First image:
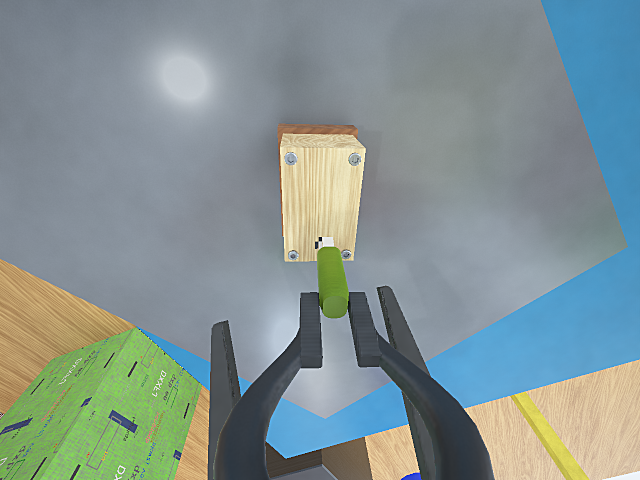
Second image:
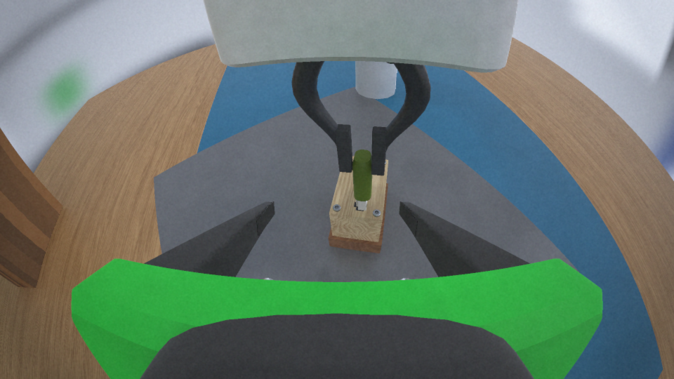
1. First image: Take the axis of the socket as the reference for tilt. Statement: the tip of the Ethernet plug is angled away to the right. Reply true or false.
true
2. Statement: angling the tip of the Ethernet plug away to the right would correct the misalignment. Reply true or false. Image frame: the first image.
false
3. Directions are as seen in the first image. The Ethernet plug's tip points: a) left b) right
b
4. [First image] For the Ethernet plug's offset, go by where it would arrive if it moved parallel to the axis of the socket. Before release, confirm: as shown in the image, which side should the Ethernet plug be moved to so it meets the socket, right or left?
Left
